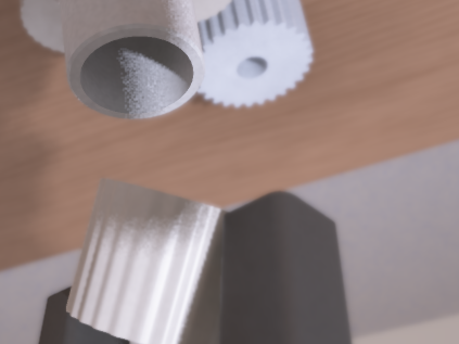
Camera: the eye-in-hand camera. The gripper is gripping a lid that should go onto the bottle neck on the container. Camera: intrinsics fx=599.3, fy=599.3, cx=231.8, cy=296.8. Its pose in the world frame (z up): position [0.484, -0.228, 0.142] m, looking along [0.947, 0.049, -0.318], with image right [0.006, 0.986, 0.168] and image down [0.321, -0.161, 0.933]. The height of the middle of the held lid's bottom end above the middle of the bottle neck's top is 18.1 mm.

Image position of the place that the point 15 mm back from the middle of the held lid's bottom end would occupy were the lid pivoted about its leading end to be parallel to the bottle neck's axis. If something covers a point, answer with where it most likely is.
(209, 310)
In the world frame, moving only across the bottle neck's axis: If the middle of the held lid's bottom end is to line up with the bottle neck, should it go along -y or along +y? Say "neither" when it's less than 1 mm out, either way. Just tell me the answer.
-y
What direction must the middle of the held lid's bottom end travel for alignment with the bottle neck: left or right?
left
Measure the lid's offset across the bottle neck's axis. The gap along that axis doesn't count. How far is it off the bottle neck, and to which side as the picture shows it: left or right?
5 mm to the right
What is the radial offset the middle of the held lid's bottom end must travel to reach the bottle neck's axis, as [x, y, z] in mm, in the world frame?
[-4.4, -4.5, 0.0]
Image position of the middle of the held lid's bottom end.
(192, 205)
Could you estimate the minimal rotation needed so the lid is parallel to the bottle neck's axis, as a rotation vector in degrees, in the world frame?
[-26, -23, 0]
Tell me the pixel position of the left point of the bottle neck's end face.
(68, 87)
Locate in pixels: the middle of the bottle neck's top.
(137, 78)
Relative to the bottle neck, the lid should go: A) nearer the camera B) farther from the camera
A
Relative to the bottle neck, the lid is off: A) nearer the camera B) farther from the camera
B
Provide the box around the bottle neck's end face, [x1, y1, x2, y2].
[66, 26, 205, 120]
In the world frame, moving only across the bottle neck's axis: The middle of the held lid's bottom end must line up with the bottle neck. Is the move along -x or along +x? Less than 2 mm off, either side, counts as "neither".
-x
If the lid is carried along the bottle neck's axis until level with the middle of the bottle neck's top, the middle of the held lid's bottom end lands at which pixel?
(173, 94)
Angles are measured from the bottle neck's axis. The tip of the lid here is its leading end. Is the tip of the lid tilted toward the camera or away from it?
toward
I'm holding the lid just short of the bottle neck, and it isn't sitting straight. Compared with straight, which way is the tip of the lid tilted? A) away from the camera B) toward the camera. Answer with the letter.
B
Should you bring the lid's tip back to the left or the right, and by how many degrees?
The left, 24°
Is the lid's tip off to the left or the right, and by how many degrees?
The right, 24°
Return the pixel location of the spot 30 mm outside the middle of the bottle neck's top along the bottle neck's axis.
(167, 281)
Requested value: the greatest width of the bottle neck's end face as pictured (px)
139 px
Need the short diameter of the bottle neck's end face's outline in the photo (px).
94 px
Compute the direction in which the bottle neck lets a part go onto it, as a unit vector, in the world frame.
[0.00, 0.00, -1.00]
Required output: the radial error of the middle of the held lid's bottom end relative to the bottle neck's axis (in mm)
6 mm
